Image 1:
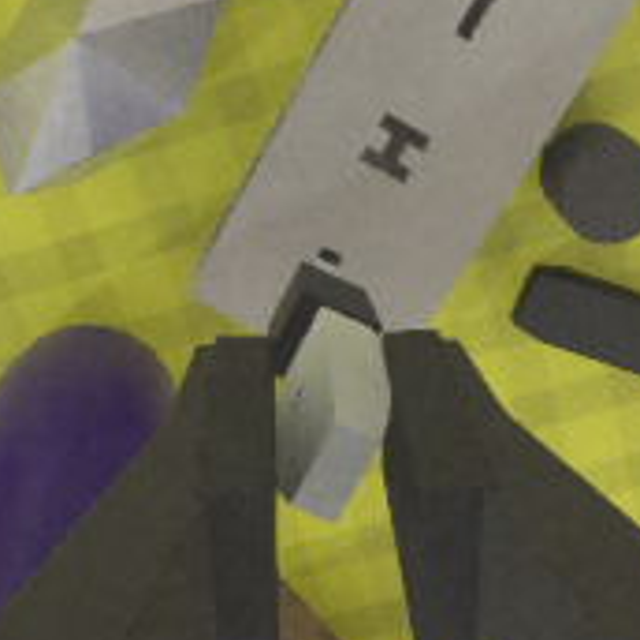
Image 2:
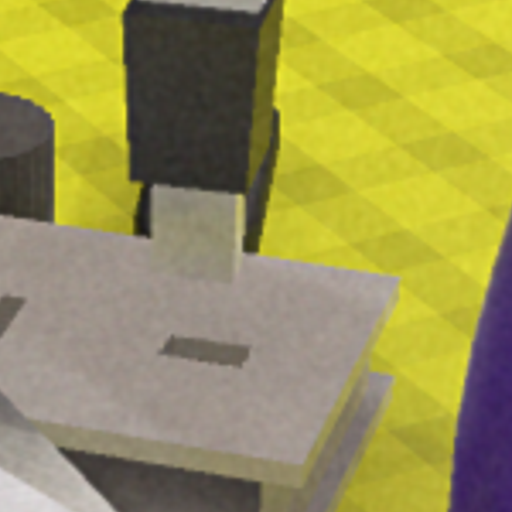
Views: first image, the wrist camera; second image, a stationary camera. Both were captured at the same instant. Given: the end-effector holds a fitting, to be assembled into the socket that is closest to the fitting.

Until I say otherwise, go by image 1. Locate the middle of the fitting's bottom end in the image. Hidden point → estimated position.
(314, 282)
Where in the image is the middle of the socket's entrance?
(321, 273)
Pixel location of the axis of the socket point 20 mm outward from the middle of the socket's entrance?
(326, 310)
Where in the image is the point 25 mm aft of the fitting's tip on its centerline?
(320, 334)
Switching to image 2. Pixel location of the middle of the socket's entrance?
(205, 350)
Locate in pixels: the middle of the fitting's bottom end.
(196, 270)
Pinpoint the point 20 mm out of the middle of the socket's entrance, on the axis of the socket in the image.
(211, 180)
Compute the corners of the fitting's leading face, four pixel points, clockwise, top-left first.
(161, 256), (239, 265), (231, 284), (152, 274)
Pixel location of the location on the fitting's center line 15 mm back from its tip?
(200, 139)
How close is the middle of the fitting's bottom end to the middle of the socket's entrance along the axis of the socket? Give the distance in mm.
10.6 mm
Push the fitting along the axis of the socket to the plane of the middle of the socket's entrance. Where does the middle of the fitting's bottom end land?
(193, 358)
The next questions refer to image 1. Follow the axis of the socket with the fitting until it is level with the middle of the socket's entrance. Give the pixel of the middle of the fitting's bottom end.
(312, 264)
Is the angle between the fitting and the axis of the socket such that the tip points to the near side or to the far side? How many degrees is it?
0 degrees
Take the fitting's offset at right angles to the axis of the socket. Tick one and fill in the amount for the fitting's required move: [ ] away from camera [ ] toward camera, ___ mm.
Away from camera, 1.9 mm
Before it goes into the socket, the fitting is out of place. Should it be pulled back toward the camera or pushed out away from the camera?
Pushed out
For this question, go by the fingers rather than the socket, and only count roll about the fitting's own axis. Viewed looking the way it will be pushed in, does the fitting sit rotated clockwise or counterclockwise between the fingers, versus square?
clockwise
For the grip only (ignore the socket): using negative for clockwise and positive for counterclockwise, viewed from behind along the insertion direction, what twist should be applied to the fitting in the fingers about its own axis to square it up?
27°
